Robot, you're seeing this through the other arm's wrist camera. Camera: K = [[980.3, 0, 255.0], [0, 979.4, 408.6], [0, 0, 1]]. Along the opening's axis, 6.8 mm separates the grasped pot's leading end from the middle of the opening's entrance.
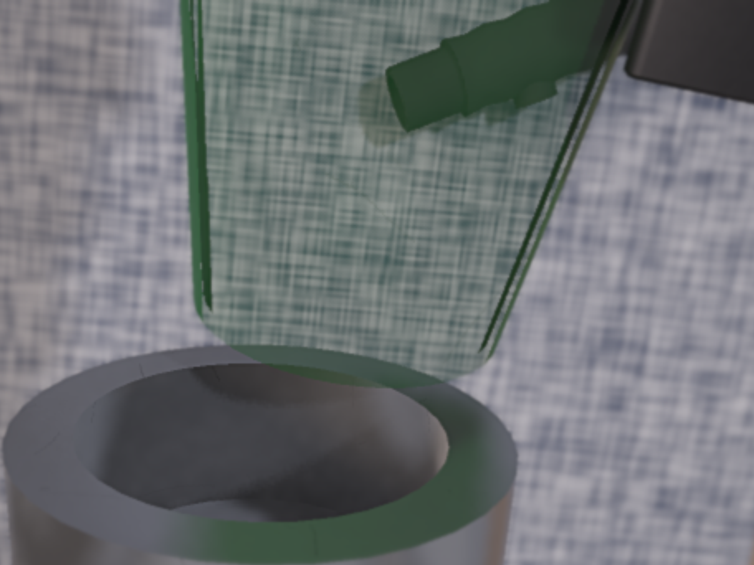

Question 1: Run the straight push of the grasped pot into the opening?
Not yet. Tilt the grasped pot's rear end 6 deg left and 8 deg away from the camera, pivoting on its leading end. Move the grasped pot 8.5 mm left and 18.7 mm towards the camera. Then guide it straight in.
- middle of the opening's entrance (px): (260, 428)
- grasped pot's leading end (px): (345, 310)
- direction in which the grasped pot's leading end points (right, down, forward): [-0.11, 0.85, 0.52]
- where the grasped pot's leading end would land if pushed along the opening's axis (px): (342, 366)
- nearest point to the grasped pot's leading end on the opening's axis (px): (262, 365)
